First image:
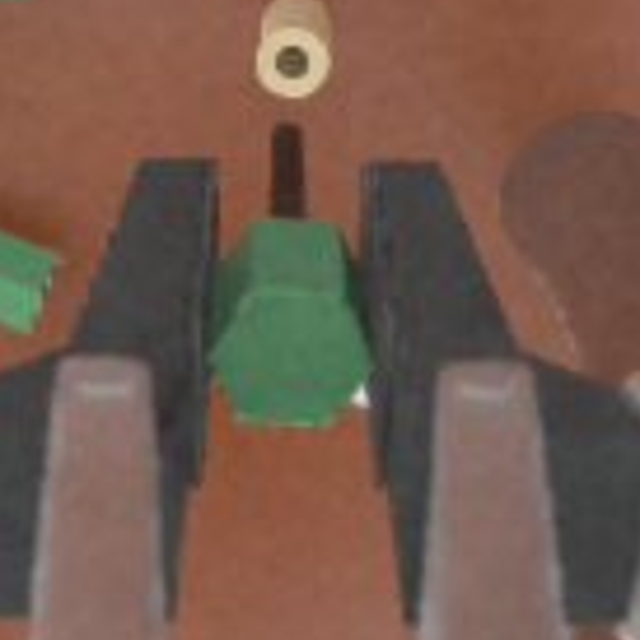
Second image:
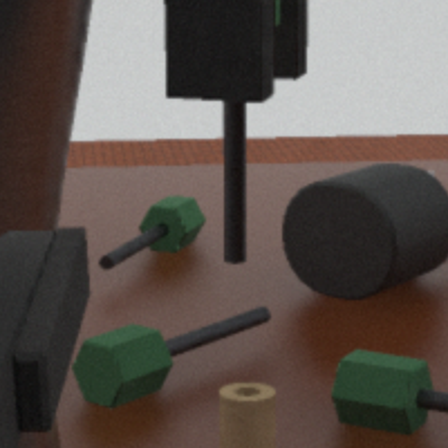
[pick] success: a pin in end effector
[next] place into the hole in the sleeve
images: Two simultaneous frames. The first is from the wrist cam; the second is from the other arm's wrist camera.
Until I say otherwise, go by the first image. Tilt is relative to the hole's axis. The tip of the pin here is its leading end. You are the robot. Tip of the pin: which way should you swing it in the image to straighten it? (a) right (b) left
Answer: a

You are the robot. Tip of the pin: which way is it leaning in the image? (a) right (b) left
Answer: b

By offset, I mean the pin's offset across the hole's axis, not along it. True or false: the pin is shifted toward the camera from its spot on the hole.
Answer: False
